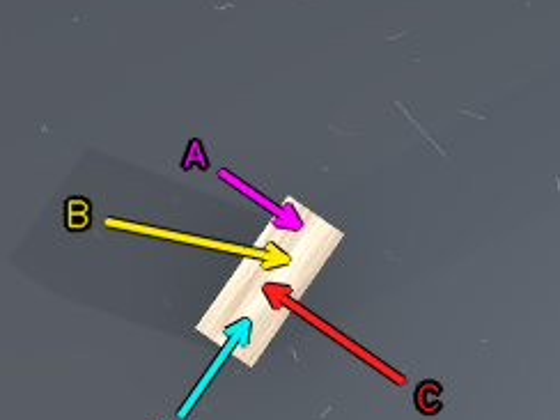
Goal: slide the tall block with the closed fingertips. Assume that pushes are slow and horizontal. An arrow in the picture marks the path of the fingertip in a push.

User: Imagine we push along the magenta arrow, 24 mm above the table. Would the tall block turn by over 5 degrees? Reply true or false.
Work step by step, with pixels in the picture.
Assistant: The push goes from [222, 172] to [297, 225].
In the picture, it goes mostly right.
The center of mass is at [268, 287].
The push's line passes above the center of mass.
Pushing right, above the center of mass, turns it clockwise.
Answer: true
